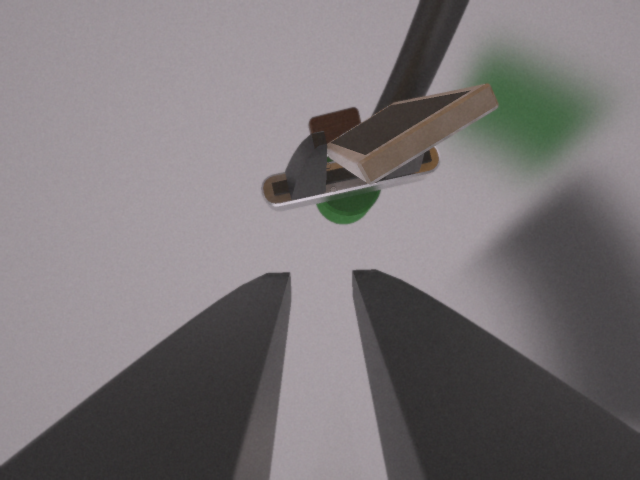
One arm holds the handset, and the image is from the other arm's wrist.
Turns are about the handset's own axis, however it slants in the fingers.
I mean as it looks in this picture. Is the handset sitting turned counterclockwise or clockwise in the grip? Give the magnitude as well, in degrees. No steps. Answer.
counterclockwise, 19.3 degrees
